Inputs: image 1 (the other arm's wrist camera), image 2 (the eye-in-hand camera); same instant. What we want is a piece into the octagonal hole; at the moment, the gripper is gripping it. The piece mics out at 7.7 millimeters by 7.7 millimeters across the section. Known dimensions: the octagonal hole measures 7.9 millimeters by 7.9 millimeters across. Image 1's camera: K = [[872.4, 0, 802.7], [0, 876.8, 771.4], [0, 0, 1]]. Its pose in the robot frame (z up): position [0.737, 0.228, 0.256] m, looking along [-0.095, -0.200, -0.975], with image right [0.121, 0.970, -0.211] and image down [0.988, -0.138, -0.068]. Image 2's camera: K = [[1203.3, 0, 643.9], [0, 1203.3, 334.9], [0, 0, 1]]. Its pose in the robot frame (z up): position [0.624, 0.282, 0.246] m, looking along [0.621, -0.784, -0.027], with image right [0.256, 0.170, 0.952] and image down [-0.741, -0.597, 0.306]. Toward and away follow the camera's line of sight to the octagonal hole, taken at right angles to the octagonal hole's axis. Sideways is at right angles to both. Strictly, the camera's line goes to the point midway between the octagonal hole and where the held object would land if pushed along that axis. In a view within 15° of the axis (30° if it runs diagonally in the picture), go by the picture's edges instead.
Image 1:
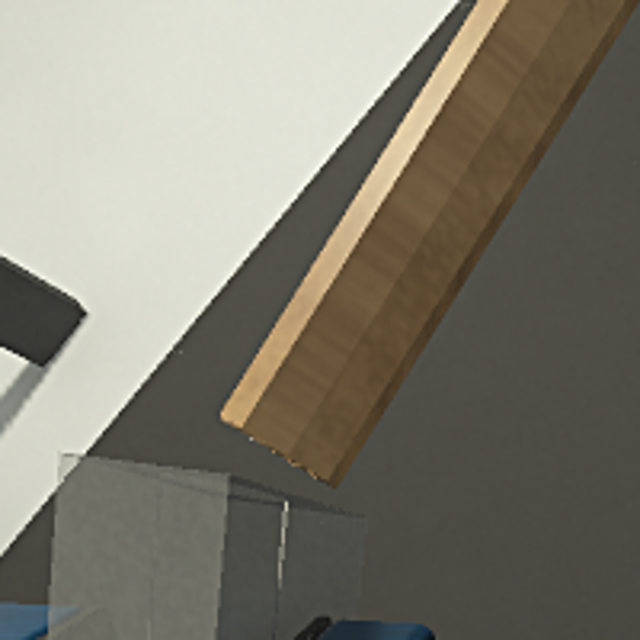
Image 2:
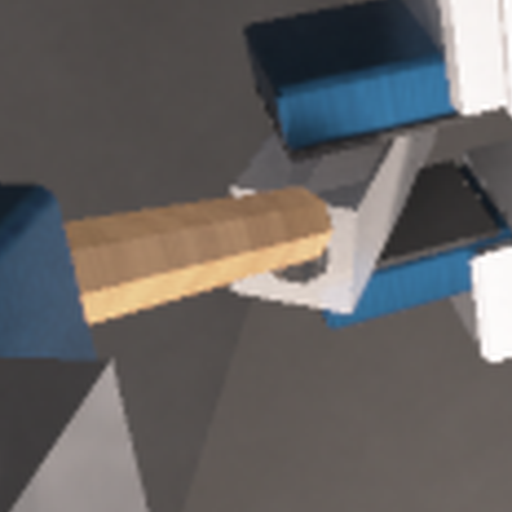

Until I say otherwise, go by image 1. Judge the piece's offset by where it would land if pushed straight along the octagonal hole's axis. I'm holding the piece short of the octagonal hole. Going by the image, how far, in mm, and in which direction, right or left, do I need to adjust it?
3 mm, left

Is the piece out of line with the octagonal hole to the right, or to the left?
right

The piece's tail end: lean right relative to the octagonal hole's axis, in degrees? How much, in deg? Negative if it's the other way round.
22

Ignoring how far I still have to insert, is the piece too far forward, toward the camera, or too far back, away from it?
It's too far forward.

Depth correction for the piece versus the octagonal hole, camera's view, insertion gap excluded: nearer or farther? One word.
farther
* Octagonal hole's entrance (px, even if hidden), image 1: (226, 488)
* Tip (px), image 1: (279, 455)
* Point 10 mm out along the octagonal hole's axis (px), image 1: (237, 351)
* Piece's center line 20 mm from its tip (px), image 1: (423, 223)
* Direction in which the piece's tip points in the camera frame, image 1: [-0.52, 0.85, -0.01]
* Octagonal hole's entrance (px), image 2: (292, 252)
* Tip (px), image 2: (297, 224)
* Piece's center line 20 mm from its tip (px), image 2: (203, 245)
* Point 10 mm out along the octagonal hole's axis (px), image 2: (263, 300)
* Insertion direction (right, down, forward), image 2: [0.06, -0.56, 0.83]
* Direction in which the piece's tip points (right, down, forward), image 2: [0.16, -0.19, 0.97]
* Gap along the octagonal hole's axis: 3 mm
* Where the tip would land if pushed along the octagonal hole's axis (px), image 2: (305, 212)
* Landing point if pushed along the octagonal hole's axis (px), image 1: (276, 492)

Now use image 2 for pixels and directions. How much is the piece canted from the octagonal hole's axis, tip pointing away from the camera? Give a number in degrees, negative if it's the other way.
16

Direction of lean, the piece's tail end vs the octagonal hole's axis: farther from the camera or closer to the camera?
Closer
